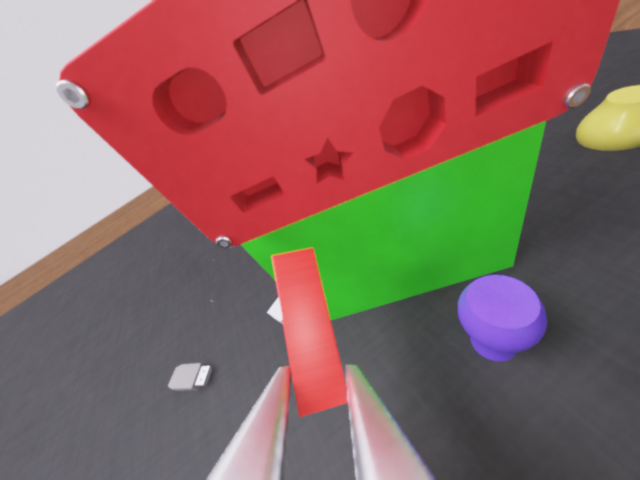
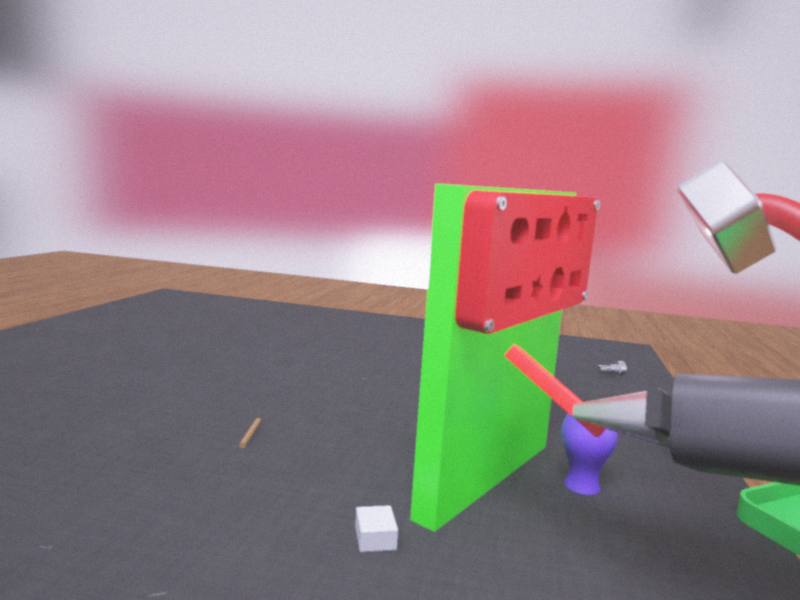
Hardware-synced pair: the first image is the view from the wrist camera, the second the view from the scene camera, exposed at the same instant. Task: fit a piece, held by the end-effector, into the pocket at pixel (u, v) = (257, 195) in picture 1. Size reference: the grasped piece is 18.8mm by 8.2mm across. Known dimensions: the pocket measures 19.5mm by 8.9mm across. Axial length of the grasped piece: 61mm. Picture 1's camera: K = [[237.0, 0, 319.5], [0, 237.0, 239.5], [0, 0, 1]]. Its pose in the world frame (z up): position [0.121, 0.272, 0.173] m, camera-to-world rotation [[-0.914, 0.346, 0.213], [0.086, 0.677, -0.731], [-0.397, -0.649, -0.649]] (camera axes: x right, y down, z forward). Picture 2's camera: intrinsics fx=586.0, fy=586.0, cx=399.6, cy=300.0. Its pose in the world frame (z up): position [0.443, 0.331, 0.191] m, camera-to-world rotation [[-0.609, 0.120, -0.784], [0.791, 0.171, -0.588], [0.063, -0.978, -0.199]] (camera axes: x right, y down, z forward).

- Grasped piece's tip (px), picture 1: [292, 254]
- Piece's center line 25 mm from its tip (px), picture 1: [304, 309]
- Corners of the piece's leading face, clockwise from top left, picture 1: [271, 255], [313, 247], [312, 253], [273, 260]
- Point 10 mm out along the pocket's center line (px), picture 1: [254, 211]
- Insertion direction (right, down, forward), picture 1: [-0.09, -0.68, 0.73]
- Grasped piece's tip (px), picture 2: [513, 352]
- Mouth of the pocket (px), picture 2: [513, 294]
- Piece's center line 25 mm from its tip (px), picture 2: [548, 383]
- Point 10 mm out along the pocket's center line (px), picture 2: [530, 297]
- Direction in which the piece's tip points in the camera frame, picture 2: [-0.65, -0.61, 0.45]
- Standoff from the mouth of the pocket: 4.2 mm
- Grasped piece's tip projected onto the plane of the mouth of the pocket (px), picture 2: [506, 350]
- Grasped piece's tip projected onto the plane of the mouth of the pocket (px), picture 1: [292, 247]
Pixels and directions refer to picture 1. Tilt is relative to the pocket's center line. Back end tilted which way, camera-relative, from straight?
Away from the camera.
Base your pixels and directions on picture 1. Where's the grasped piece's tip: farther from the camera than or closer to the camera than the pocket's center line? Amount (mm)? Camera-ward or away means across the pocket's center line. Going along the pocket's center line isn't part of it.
26.8 mm farther
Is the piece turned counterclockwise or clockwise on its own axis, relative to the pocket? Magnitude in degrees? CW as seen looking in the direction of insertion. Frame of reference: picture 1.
24° clockwise
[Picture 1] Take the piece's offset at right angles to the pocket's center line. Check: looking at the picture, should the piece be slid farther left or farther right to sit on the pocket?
Farther left
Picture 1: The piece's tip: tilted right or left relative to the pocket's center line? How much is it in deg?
13° left
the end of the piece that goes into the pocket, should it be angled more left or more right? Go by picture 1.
right
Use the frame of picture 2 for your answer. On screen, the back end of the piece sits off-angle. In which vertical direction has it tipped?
Down
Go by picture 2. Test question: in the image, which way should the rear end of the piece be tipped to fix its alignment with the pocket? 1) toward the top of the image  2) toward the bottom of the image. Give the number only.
1
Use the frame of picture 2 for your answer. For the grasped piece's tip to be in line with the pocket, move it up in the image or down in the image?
Up
